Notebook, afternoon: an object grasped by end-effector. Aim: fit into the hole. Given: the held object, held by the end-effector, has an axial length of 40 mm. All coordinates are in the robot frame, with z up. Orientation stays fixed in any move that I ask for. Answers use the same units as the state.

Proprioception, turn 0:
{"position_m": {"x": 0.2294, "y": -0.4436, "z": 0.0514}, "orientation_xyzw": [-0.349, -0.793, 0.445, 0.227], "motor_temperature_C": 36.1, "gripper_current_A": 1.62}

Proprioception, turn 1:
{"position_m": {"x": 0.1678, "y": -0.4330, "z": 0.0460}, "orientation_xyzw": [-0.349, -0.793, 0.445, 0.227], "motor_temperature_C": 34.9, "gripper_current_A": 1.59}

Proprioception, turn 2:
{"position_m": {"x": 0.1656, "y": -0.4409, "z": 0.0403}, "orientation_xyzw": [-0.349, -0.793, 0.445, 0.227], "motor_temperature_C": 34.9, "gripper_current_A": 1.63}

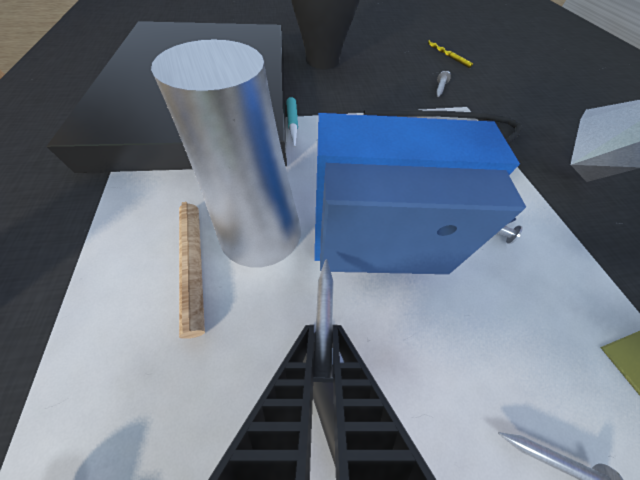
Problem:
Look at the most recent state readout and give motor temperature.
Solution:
34.9 C
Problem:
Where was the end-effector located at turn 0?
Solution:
{"x": 0.2294, "y": -0.4436, "z": 0.0514}
